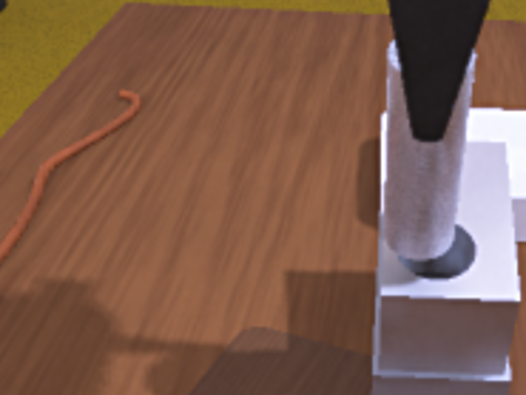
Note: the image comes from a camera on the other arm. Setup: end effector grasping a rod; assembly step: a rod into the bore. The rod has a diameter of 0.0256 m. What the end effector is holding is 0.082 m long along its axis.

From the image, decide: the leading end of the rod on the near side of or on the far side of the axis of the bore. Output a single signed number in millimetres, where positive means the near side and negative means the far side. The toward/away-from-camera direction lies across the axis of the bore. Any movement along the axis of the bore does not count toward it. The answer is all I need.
5
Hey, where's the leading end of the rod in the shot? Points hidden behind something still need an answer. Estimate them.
(418, 231)
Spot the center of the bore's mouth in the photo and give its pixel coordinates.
(436, 248)
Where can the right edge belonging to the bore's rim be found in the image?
(476, 252)
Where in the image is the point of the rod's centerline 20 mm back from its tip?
(421, 194)
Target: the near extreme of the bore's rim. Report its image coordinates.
(433, 280)
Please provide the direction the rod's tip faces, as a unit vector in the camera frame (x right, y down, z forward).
[-0.01, 0.67, 0.74]
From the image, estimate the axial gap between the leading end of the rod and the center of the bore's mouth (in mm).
14
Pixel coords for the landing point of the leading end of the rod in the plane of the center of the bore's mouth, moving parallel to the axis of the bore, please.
(416, 257)
